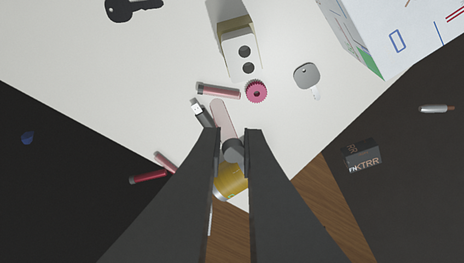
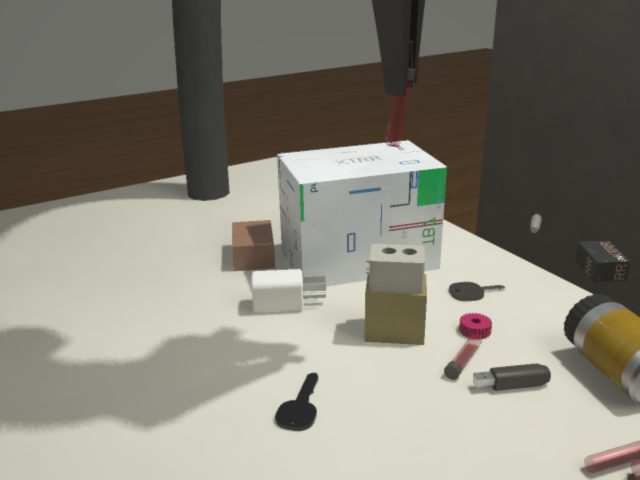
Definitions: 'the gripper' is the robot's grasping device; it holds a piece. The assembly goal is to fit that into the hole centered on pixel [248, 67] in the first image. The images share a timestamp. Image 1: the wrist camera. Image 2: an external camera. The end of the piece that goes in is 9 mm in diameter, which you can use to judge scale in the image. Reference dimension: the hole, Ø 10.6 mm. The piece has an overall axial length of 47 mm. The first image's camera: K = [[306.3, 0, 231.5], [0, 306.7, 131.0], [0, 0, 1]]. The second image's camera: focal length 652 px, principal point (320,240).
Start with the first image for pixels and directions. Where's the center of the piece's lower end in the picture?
(216,104)
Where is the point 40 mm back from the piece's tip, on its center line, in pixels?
(231,144)
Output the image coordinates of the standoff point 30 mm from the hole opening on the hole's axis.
(251,80)
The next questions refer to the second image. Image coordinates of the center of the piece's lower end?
(392,145)
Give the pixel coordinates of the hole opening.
(409,251)
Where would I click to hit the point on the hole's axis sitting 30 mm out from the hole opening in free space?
(411,212)
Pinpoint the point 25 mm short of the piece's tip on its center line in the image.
(399,105)
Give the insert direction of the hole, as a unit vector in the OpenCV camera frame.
[0.02, 0.91, 0.42]
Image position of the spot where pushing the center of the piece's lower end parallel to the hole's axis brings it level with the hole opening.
(389,266)
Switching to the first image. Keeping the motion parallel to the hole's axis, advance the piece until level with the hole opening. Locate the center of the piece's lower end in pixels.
(216,60)
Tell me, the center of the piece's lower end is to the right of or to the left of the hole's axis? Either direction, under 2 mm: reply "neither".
left
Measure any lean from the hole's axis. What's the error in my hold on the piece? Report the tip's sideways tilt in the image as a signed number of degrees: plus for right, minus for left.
-10°
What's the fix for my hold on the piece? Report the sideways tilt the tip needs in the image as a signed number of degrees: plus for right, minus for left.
10°
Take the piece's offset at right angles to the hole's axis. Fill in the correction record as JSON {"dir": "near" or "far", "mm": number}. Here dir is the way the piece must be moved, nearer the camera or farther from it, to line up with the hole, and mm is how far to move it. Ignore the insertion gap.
{"dir": "far", "mm": 10.7}
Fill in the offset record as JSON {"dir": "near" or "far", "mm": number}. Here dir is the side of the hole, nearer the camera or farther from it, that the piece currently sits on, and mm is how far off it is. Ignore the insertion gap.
{"dir": "near", "mm": 10.7}
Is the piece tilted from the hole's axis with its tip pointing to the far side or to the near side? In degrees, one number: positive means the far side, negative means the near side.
-7
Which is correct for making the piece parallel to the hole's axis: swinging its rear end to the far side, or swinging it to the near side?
near side
